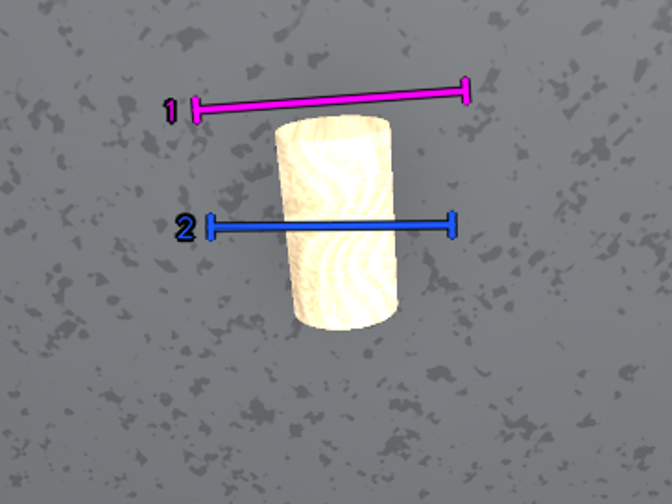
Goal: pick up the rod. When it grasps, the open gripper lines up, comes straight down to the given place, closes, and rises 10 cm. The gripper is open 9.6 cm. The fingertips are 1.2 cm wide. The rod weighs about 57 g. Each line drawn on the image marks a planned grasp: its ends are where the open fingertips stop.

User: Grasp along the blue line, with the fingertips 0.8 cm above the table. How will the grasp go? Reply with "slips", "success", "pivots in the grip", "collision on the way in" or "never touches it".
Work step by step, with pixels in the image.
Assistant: Open fingertips: [210, 227] and [452, 224]
Way in: clear.
The fingers overlap it by 3.3 cm from their tips.
Width at the pads: 4.0 cm
Once gripped, the pads press on it head-on.
Weight: about 57 g
Center of mass: [339, 222], 0.6 cm horizontally from the middle of where it's gripped
The pads can hold that.
Answer: success
